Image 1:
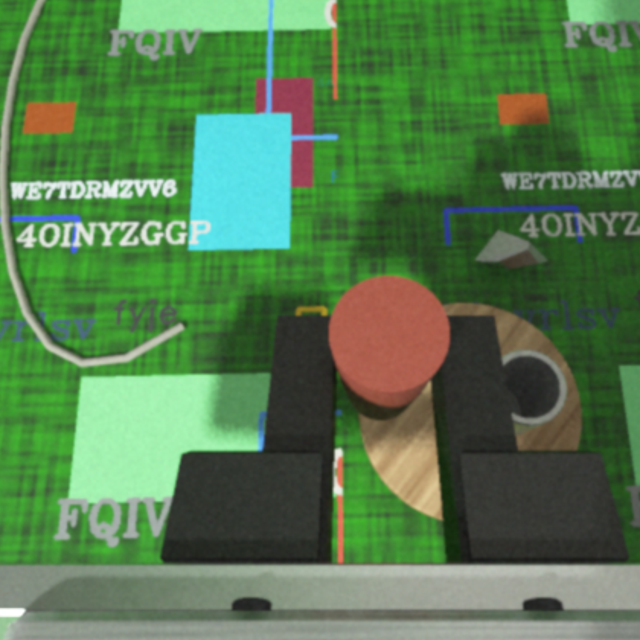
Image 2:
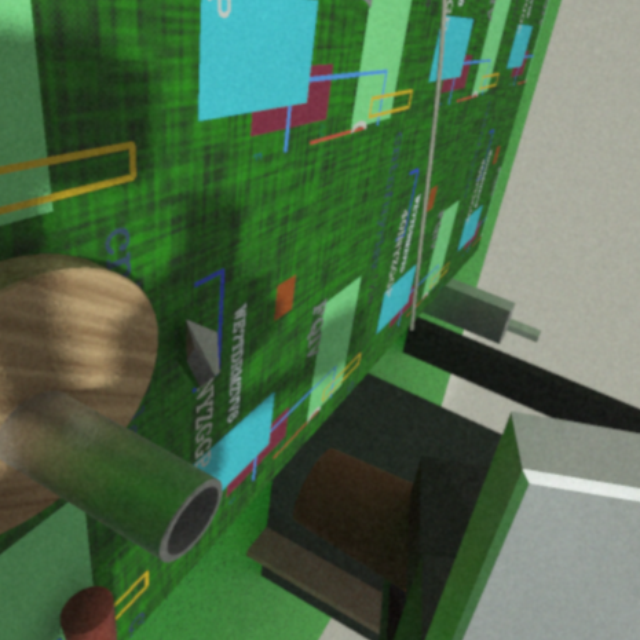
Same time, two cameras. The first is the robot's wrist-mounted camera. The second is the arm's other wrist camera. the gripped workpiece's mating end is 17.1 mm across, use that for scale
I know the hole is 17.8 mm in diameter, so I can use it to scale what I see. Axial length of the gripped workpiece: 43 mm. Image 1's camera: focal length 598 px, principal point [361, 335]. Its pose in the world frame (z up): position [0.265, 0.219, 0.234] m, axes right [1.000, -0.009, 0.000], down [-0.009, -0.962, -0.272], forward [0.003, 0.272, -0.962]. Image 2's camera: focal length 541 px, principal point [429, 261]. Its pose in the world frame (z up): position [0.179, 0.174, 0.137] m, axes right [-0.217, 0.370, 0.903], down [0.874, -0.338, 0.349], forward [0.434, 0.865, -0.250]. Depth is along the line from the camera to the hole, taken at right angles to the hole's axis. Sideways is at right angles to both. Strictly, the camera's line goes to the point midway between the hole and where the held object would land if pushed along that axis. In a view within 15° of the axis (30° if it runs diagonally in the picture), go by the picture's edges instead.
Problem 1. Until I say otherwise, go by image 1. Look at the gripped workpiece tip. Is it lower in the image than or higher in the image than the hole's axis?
lower
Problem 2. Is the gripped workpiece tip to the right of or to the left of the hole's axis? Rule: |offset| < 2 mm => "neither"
left
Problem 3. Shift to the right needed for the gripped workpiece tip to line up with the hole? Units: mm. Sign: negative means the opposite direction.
42.3
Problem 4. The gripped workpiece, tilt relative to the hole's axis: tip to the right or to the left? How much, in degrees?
0°
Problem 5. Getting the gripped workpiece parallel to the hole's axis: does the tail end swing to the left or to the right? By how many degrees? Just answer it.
0°
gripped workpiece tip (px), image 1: [380, 387]
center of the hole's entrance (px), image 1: [528, 386]
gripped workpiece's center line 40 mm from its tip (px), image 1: [388, 338]
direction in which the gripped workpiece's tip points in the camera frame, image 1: [0.00, 0.27, 0.96]
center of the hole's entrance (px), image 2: [194, 520]
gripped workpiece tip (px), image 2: [315, 484]
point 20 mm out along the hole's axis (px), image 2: [257, 557]
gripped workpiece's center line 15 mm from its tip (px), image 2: [381, 519]
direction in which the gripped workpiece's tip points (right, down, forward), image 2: [-0.90, -0.35, 0.25]
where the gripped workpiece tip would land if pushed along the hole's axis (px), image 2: [177, 411]
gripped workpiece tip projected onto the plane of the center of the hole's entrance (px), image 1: [376, 410]
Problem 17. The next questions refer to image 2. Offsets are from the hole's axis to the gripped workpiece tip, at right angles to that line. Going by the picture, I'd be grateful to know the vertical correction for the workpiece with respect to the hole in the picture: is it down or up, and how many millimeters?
Down, 17.8 mm
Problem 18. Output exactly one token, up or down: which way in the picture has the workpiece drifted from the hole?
up
